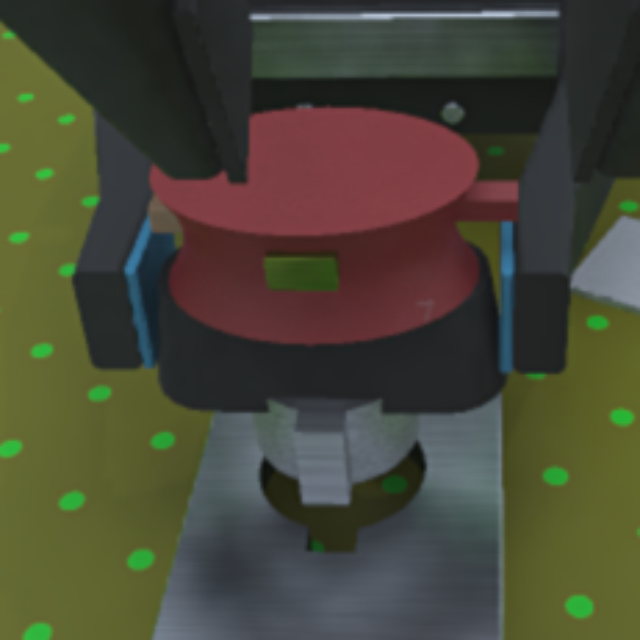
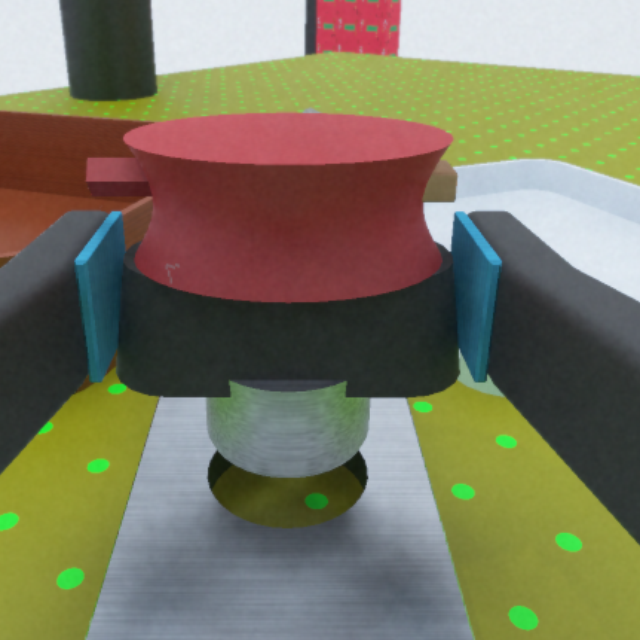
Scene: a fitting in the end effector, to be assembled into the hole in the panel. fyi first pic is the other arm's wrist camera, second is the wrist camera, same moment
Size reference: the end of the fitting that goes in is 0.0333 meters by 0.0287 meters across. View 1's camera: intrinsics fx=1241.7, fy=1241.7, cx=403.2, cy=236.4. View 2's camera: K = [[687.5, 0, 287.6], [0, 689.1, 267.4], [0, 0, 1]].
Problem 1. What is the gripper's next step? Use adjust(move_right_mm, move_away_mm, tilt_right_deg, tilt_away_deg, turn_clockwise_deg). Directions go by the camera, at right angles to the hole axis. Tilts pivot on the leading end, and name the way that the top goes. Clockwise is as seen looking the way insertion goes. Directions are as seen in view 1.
adjust(0.0, -0.1, 0, 0, 0)
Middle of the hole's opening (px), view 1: (342, 467)
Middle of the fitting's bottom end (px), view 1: (338, 427)
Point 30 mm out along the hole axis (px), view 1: (330, 333)
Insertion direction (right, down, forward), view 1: [0.04, 0.83, 0.56]
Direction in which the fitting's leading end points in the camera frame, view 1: [0.04, 0.83, 0.56]
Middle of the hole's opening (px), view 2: (287, 469)
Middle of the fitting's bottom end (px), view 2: (287, 427)
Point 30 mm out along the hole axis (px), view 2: (287, 323)
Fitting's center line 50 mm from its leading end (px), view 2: (288, 149)
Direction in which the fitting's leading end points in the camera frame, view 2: [0.00, 0.92, 0.39]
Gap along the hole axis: 9.4 mm
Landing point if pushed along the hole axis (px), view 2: (287, 469)
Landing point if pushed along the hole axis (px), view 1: (342, 467)
